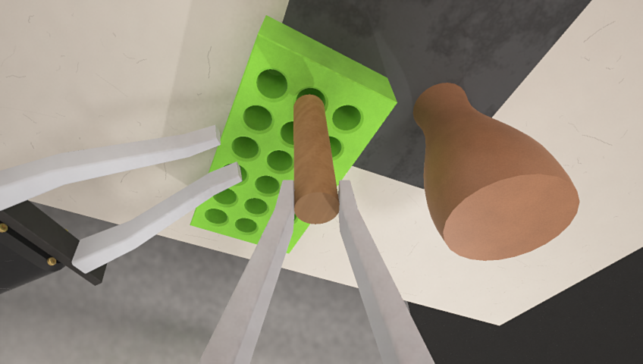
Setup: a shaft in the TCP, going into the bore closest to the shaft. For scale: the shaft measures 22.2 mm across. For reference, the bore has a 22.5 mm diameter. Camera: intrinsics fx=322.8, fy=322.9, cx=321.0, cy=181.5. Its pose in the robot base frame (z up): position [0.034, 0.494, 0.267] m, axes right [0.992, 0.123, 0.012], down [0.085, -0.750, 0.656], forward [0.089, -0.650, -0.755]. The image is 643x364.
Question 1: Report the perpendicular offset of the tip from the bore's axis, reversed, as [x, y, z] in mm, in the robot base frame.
[1.3, -1.8, 0.0]

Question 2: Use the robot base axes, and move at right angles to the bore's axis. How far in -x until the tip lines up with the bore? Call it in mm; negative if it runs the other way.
-1.3

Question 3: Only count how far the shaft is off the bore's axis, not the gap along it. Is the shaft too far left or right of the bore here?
left

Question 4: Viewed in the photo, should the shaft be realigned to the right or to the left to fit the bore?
Right

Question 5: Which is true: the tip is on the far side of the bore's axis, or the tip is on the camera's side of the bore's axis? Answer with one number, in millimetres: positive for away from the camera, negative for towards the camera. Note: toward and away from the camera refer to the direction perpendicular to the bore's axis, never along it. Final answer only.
-1.9

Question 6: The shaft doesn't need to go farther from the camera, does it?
Yes, it does.

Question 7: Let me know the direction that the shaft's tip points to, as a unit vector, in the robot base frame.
[-0.06, 0.00, -1.00]

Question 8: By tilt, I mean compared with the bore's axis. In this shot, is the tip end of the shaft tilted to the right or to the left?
It's tilted to the left.

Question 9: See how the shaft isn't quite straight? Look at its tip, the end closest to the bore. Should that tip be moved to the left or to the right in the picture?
Right

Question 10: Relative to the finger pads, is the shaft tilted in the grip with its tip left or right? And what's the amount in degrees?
3° left
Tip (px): (308, 109)
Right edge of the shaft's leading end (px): (324, 109)
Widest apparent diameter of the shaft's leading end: 31 px
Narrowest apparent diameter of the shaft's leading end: 28 px
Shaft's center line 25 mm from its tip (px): (310, 127)
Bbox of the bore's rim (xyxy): [295, 89, 325, 116]
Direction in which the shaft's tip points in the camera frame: [-0.07, -0.66, 0.75]
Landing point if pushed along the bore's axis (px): (309, 100)
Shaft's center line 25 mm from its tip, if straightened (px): (308, 127)
